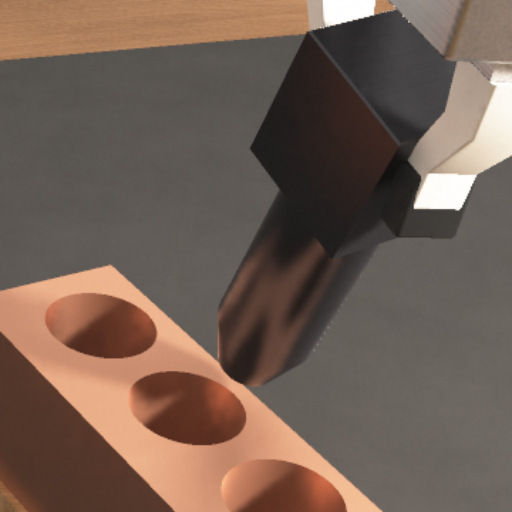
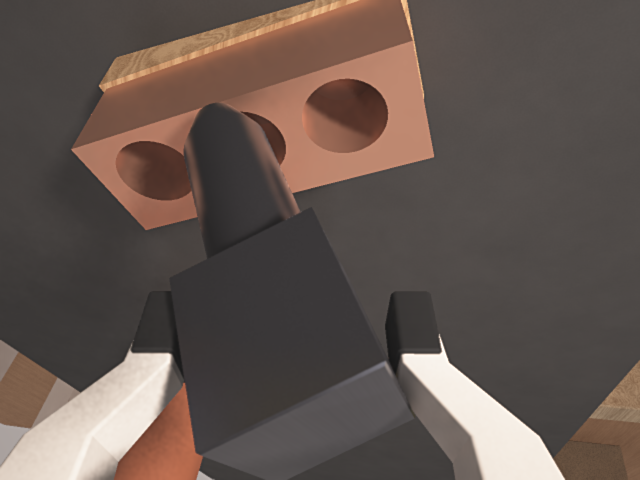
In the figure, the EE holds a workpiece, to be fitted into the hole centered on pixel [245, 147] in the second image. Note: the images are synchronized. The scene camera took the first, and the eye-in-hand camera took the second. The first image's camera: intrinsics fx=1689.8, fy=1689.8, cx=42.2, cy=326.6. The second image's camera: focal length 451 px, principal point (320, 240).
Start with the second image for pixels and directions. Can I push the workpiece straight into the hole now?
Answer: No. Tilt the workpiece's tail end 18 degrees left and 7 degrees farther from the camera, pivoting on its tip. Shift the workpiece 12 mm right and 15 mm farther from the camera. Then slide it straight in.
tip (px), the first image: (247, 360)
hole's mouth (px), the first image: (187, 407)
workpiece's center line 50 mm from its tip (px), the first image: (312, 246)
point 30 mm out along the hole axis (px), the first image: (209, 316)
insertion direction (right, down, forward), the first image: [-0.14, 0.82, 0.56]
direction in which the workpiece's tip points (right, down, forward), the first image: [-0.23, 0.58, 0.78]
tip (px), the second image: (217, 124)
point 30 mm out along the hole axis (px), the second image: (236, 199)
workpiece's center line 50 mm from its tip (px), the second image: (249, 218)
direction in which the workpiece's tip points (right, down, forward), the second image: [-0.33, -0.70, 0.64]
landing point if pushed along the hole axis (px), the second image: (221, 108)
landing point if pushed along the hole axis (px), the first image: (239, 390)
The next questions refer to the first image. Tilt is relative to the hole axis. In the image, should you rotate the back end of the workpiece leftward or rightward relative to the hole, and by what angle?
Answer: Leftward, 9°
